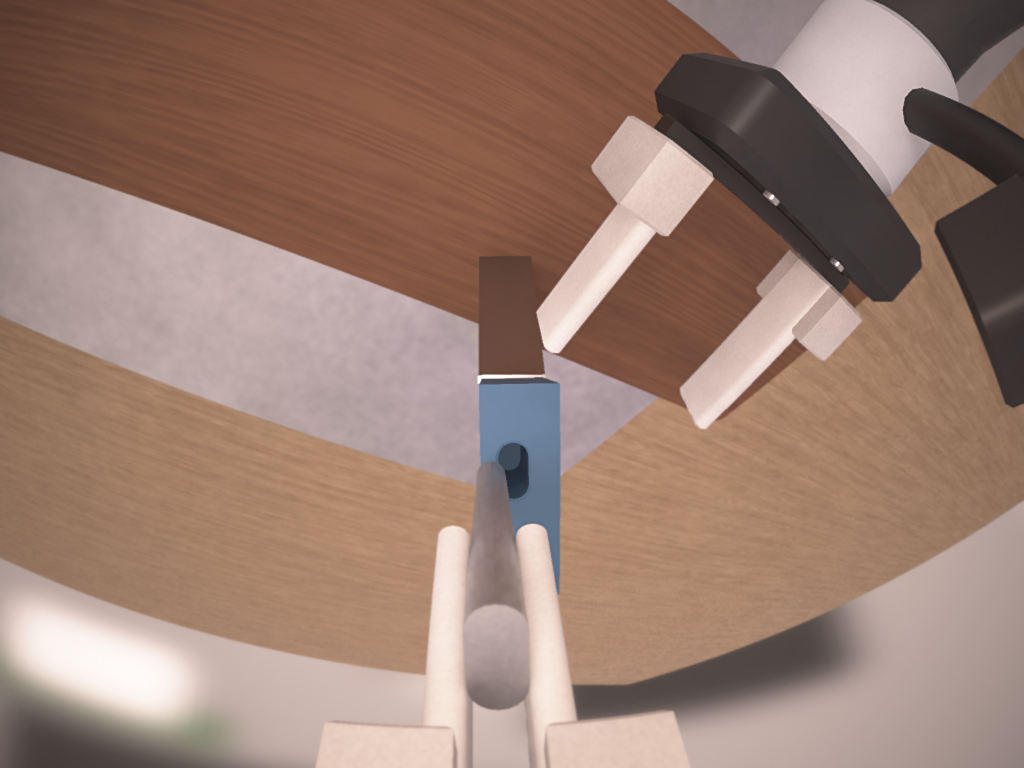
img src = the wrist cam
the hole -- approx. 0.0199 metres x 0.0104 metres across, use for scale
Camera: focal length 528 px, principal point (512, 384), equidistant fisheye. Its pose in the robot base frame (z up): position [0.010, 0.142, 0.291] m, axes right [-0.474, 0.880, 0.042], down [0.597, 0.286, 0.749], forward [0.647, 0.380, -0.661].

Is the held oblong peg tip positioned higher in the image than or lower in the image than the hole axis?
Lower

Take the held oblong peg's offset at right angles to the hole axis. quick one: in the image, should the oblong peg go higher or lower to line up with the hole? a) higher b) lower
a

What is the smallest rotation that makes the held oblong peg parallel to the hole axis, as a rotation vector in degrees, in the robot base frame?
[0, 0, 0]

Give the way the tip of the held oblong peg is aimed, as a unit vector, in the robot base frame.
[0.64, 0.33, -0.70]

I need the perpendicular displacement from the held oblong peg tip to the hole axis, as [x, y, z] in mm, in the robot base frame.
[-5.8, 5.7, -2.6]

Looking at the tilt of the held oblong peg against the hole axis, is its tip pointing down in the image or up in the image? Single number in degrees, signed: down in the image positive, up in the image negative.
0

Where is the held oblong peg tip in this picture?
(491, 489)

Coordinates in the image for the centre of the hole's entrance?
(513, 471)

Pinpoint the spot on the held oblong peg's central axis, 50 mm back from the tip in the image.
(493, 541)

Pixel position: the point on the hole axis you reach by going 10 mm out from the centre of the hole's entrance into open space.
(515, 478)

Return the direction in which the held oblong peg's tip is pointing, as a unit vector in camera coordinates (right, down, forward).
[-0.04, -0.05, 1.00]

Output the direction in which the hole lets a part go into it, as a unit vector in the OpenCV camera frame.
[-0.04, -0.05, 1.00]

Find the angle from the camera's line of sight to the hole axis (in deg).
13°

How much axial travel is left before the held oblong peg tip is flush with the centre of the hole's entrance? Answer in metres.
Can't tell exactly when looking along the axis: probably 0.0000 to 0.0190 m. A side view would help.

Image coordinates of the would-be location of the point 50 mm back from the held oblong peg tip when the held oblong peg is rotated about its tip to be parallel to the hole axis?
(493, 541)

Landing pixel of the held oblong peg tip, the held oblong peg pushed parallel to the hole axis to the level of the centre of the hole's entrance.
(491, 482)
